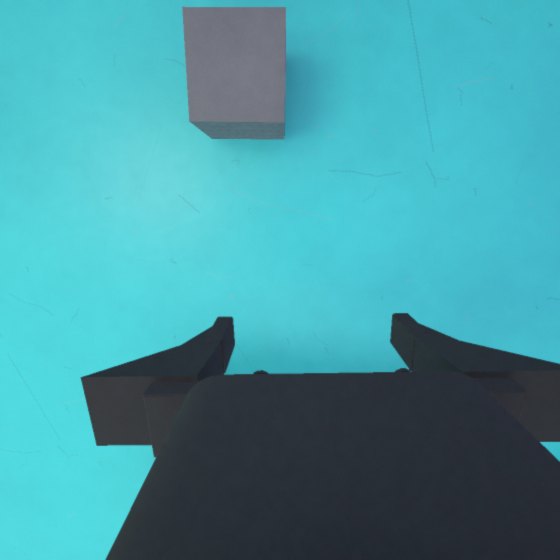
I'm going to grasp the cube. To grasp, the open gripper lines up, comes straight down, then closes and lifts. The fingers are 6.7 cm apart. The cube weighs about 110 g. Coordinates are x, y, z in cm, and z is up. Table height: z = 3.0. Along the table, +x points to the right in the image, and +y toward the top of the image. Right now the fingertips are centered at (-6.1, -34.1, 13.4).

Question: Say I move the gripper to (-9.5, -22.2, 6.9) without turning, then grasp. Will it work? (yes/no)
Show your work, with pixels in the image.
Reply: Open fingertips: (183, 72) and (308, 67)
Their height above the table: 3.9 cm
Way in: clear.
The fingers overlap it by 1.1 cm from their tips.
Width at the pads: 4.9 cm
Once gripped, the pads press on it head-on.
Weight: about 110 g
Center of mass: (242, 84), 0.3 cm horizontally from the middle of where it's gripped
The pads can hold that.
Answer: yes

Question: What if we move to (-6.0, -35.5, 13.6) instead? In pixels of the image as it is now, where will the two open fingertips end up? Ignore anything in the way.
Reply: (239, 362) and (393, 359)

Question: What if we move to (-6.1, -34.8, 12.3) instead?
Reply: (238, 334) and (381, 332)

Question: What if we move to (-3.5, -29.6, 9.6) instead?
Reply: (295, 218) and (428, 215)

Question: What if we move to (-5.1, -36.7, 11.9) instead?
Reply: (261, 365) and (395, 363)
